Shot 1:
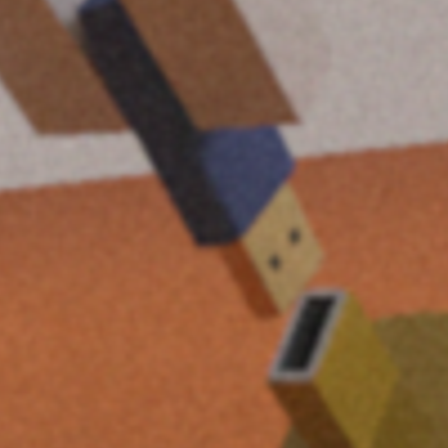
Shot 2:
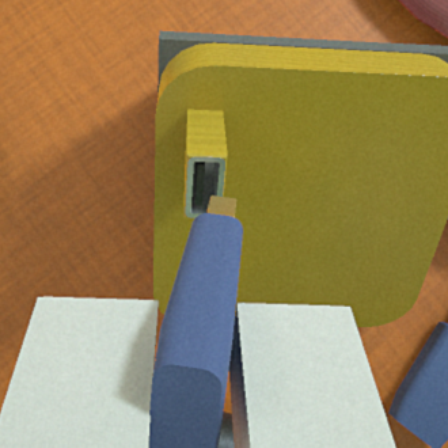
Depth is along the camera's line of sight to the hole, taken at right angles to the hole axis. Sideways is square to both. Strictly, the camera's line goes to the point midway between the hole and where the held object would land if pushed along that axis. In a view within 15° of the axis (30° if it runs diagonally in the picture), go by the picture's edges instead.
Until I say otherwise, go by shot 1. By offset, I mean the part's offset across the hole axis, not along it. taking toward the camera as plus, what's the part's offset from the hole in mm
+2.6 mm

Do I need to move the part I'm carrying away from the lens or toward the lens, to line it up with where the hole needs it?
I need to move it away from the lens.

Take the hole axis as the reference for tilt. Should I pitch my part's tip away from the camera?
Yes.

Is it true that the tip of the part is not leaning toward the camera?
No

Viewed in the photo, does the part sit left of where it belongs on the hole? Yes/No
No

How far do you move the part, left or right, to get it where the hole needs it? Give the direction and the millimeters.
1.1 mm left
